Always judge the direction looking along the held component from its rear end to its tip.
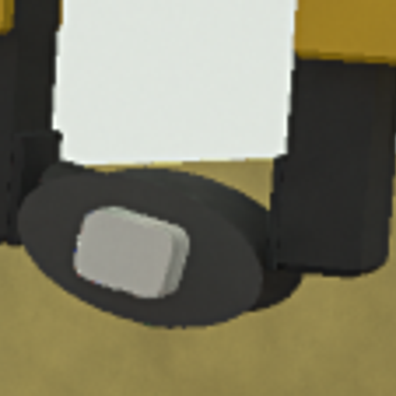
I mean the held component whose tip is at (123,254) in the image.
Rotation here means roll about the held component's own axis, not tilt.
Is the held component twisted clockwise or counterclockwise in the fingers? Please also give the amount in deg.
12° counterclockwise
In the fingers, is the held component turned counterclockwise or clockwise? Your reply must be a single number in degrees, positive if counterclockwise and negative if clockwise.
12
